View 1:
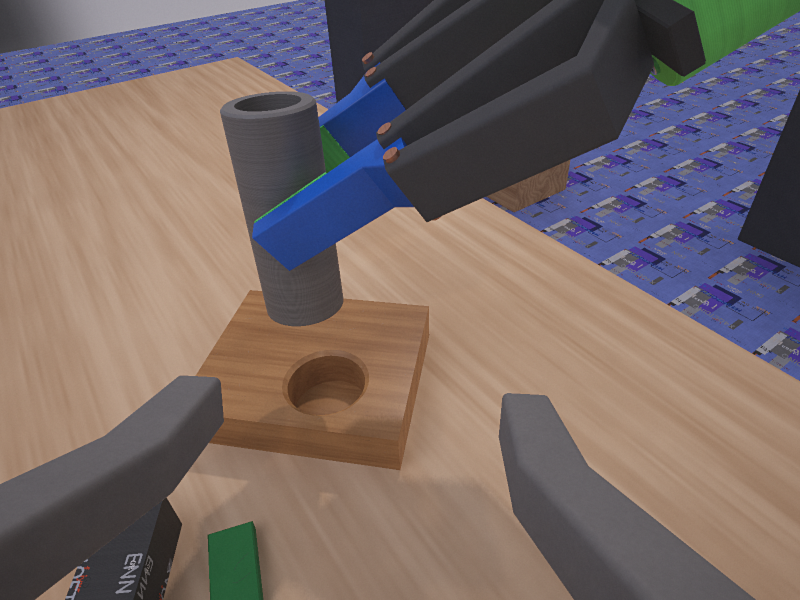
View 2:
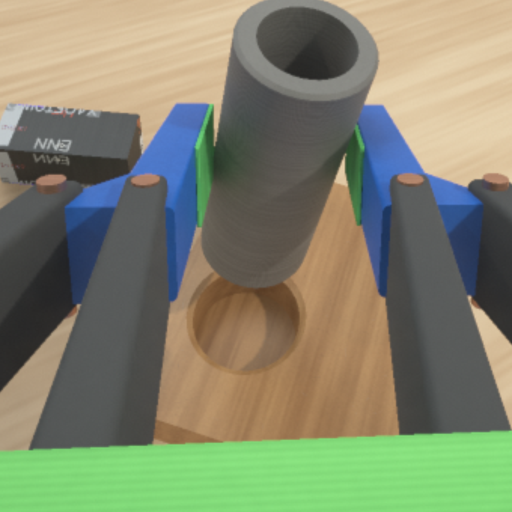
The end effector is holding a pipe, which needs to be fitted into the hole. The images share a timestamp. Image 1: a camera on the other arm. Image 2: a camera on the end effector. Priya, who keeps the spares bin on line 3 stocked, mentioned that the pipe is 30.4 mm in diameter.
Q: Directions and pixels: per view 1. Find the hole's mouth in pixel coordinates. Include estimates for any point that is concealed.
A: (325, 380)
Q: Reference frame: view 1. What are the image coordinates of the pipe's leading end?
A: (305, 303)
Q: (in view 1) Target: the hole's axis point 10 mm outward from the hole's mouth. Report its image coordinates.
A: (322, 365)
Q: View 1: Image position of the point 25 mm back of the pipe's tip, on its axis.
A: (295, 248)
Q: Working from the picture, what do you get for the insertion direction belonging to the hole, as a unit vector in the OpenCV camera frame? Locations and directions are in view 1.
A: [0.04, 0.77, 0.63]
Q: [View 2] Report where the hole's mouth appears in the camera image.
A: (247, 314)
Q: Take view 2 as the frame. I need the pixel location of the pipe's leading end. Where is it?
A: (255, 238)
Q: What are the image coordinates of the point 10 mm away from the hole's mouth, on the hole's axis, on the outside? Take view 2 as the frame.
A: (247, 301)
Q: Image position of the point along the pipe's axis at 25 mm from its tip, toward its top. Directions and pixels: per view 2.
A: (268, 188)
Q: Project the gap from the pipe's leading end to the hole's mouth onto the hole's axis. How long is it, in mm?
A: 45.1 mm
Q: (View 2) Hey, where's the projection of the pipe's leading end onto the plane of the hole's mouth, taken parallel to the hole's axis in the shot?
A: (250, 308)
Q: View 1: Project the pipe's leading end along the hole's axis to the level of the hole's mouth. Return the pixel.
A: (320, 379)
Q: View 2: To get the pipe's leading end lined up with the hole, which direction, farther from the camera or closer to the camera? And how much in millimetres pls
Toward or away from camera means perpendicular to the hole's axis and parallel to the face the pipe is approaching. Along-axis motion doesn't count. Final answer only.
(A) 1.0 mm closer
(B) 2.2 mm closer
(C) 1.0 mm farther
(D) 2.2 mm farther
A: B
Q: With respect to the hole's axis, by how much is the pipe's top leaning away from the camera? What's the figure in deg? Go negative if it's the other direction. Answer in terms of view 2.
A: 0
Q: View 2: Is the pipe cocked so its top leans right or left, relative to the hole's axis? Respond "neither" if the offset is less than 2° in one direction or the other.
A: Right
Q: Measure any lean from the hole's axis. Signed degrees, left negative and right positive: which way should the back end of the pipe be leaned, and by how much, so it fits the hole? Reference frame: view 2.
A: -6°
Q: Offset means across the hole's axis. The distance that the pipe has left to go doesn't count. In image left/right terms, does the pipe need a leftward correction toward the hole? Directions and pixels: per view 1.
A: No
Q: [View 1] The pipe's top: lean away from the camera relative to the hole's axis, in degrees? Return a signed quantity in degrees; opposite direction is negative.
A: 6
